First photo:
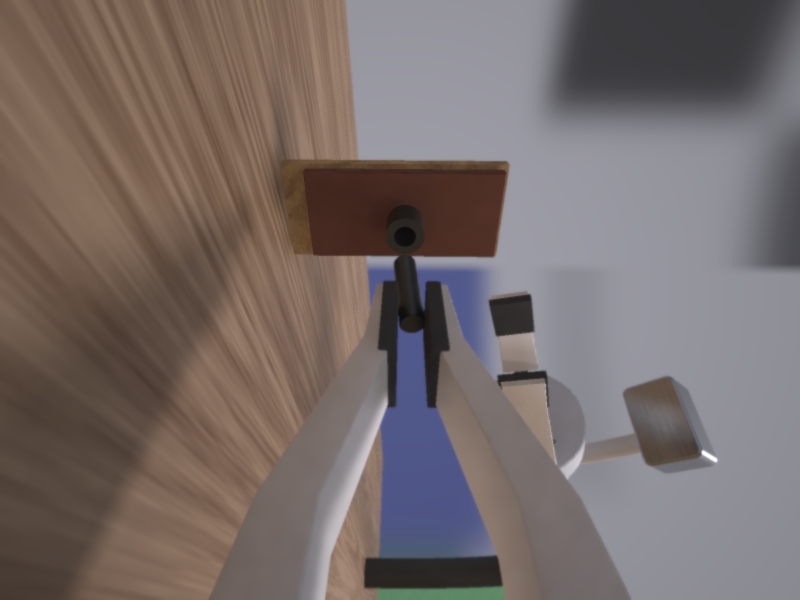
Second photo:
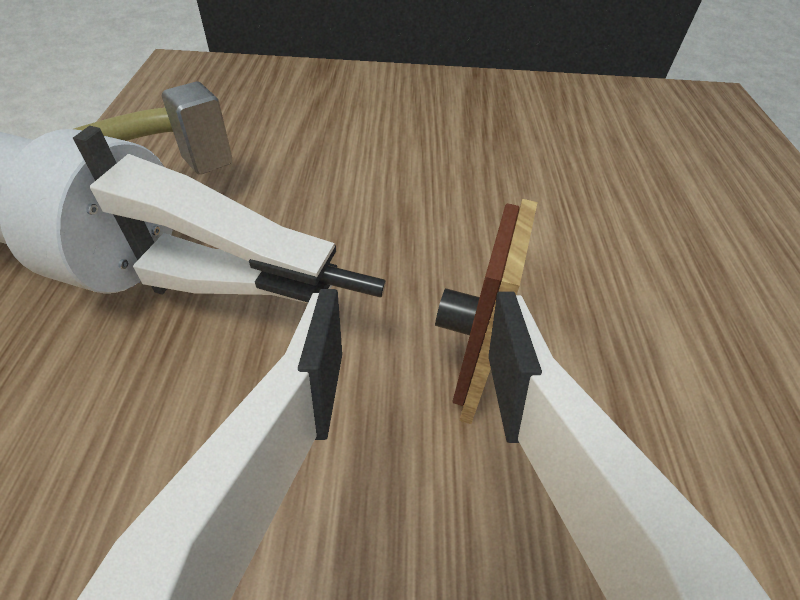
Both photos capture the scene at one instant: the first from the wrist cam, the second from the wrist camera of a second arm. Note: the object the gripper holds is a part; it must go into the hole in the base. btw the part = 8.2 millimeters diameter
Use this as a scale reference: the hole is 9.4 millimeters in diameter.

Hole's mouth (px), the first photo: [405, 236]
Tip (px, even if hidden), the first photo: [404, 263]
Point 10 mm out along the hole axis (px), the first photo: [405, 247]
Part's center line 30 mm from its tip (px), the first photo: [411, 318]
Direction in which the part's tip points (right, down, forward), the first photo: [-0.06, -0.62, 0.78]
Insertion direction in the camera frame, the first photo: [0.01, -0.54, 0.84]
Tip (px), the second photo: [383, 288]
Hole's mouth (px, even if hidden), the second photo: [440, 307]
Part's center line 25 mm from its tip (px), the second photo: [328, 275]
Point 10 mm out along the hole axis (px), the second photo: [417, 300]
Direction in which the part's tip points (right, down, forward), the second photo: [0.97, 0.24, -0.05]
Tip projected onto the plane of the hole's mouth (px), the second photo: [441, 304]
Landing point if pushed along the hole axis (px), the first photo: [404, 233]
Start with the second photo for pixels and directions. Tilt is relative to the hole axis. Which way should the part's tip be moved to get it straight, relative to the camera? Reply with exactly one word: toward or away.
toward
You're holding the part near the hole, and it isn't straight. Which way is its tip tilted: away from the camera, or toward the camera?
away
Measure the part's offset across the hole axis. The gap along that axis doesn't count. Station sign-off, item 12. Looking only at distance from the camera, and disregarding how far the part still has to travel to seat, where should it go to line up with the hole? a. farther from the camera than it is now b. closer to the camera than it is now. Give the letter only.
b
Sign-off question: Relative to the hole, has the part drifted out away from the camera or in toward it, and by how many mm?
Out away from the camera, 1 mm
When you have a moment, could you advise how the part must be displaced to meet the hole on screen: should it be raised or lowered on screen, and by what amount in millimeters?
Lowered, 1 mm
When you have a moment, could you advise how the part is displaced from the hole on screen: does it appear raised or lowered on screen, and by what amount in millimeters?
Raised, 1 mm
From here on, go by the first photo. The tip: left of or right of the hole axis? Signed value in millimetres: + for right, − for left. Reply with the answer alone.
0
